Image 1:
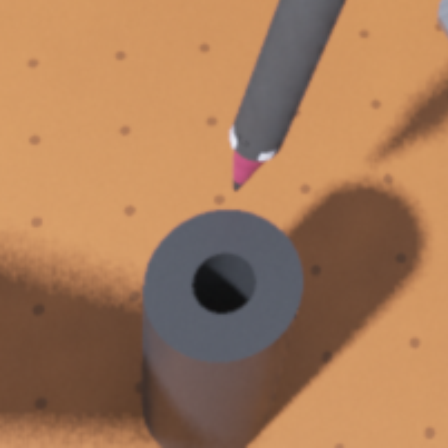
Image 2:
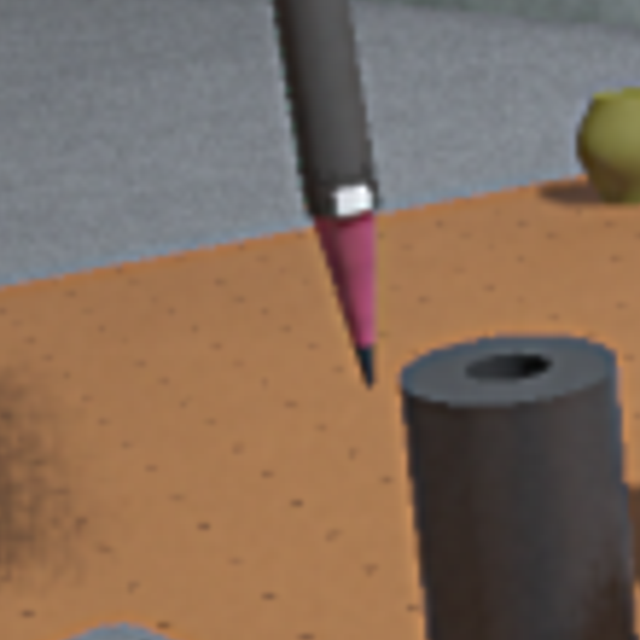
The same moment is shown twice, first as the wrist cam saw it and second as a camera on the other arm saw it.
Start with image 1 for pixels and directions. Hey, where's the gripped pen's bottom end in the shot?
[235, 189]

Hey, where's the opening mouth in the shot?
[224, 283]

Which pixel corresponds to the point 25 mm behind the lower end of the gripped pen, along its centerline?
[268, 109]

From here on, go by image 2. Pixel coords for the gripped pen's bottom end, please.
[370, 387]

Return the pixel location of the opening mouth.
[507, 367]

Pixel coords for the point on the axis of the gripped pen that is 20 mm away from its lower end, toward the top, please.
[338, 179]

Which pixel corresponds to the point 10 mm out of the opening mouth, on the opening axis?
[498, 267]

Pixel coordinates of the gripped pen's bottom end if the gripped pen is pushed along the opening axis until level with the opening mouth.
[370, 389]

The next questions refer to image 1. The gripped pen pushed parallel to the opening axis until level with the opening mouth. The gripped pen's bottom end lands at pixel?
[235, 189]

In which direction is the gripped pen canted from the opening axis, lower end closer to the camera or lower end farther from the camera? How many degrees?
1.7° closer

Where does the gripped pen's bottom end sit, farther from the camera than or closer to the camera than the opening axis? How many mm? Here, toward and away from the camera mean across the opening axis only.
13.5 mm farther

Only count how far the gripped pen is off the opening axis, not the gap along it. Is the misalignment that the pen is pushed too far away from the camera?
Yes

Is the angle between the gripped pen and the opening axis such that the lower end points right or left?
Left

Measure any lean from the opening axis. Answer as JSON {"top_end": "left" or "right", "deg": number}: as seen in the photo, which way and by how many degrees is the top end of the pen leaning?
{"top_end": "right", "deg": 6.1}
